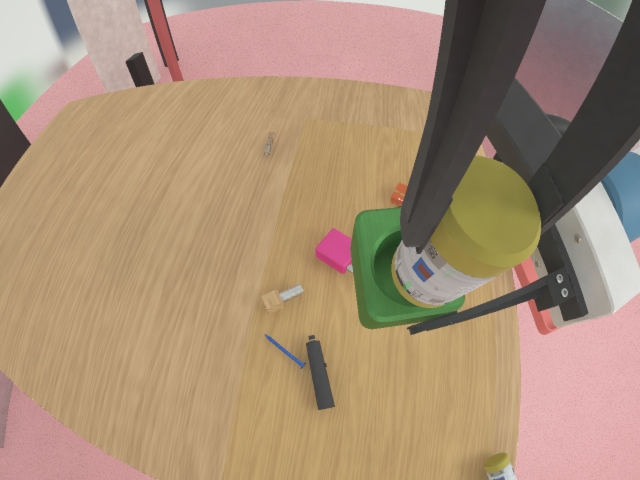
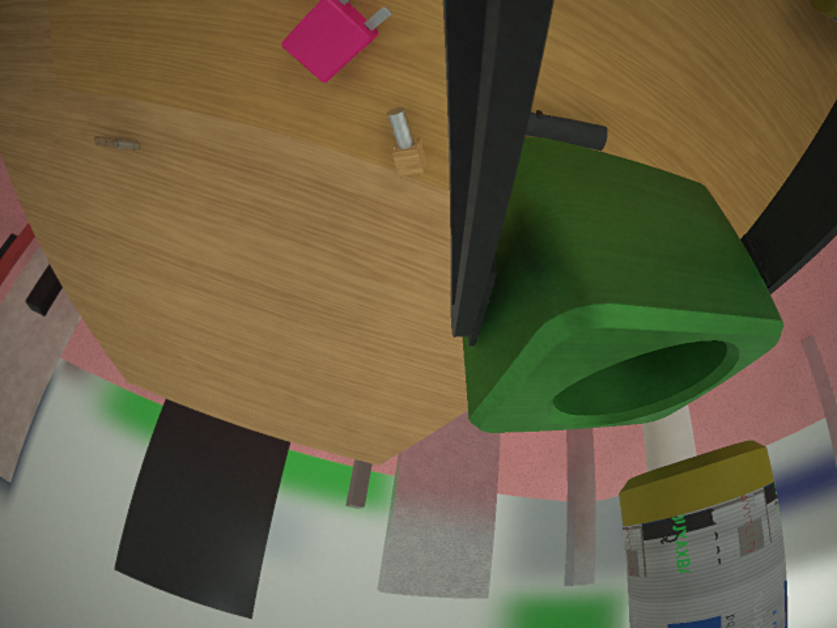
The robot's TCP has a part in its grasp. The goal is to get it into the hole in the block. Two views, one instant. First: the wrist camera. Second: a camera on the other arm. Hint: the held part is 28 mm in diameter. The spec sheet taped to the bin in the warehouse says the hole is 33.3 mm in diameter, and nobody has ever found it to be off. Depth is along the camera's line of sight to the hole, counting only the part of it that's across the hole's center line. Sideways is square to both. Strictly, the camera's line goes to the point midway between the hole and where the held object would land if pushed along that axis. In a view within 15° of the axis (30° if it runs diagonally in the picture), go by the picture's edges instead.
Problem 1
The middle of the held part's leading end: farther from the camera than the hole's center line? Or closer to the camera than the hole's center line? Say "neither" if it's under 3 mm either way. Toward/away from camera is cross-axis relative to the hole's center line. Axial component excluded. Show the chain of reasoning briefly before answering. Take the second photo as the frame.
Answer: The second photo: leading end at (691, 463), hole at (644, 392)
The first photo: leading end at (426, 271), hole at (413, 263)
Let g be the gap along the axis, d the offset away from the second photo's camera, and s the offset to the right in the second photo
s ≈ 5.4 mm
In the second photo it looks 14.8 mm out along the axis: 0.96 g + 0.27 d - 0.01 s = 14.8
In the first photo it looks 1.2 mm out along the axis: 0.4 g - 0.91 d + 0.08 s = 1.2
Solving: g = 14.0 mm, d = 5.3 mm
So: farther
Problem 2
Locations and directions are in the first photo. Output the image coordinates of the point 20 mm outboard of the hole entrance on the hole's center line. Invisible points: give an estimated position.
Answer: (427, 246)
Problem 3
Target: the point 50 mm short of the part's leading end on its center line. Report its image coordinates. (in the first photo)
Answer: (491, 207)
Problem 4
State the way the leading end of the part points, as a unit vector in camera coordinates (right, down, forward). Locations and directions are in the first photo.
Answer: [0.03, 0.38, 0.93]
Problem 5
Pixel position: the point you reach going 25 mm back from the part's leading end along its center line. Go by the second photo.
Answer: (708, 599)
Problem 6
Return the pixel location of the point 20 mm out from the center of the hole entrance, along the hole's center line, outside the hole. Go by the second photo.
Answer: (667, 505)
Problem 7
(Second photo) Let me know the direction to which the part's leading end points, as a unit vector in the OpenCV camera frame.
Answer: [-0.02, -0.84, 0.54]
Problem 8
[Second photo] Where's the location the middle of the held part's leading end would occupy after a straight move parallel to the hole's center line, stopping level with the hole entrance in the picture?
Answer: (674, 390)
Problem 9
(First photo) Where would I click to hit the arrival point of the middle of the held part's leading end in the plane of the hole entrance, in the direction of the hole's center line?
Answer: (416, 281)
